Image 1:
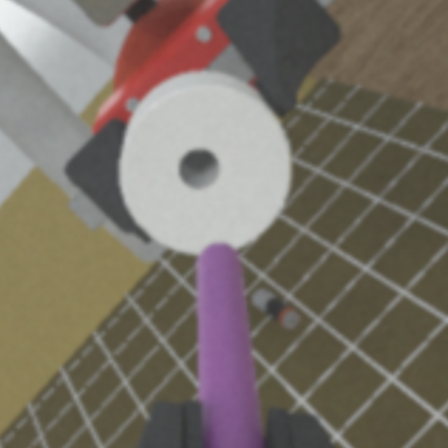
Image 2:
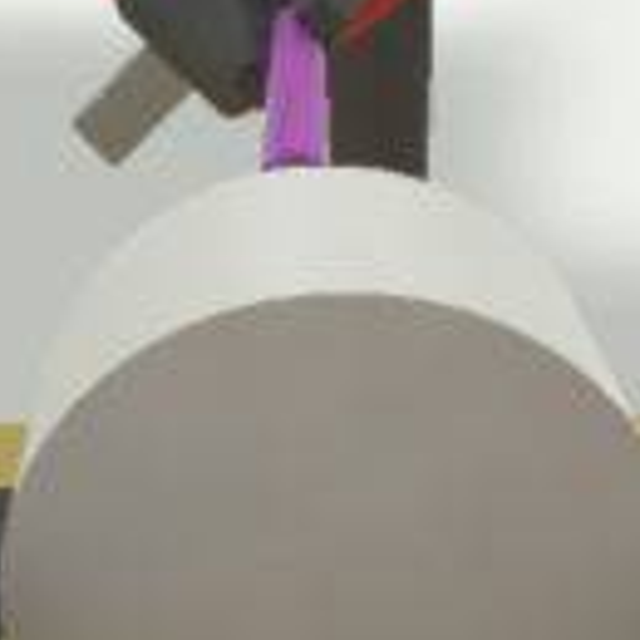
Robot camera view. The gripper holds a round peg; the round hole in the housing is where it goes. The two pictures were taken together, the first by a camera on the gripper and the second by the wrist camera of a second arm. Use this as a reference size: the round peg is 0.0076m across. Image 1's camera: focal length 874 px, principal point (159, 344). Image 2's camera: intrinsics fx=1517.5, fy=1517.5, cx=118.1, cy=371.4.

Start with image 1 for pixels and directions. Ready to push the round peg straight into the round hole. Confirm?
Not yet. Shift the round peg 1.6 mm left and 2.5 mm up in the image. Then guide it straight in.
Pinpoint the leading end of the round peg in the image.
(219, 262)
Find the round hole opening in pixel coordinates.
(199, 169)
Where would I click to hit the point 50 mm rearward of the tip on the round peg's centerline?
(228, 408)
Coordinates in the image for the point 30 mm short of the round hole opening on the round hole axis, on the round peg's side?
(203, 203)
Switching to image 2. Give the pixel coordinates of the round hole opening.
(322, 404)
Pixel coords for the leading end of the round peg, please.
(295, 186)
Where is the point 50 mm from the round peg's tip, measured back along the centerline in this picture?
(296, 73)
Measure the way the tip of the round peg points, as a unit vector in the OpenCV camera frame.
[-0.11, 0.42, -0.90]
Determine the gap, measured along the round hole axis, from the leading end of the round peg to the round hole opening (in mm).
59.0 mm
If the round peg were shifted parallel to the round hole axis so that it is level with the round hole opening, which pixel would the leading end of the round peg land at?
(326, 439)
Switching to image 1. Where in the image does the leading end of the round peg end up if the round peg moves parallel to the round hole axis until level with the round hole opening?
(205, 179)
